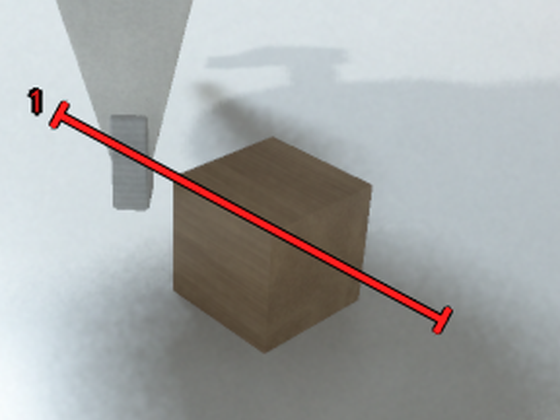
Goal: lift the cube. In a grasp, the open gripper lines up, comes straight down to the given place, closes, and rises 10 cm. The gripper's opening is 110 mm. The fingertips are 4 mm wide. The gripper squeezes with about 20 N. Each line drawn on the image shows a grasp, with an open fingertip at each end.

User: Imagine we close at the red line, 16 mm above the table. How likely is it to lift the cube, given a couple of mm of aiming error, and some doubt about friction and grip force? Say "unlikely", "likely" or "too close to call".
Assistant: likely
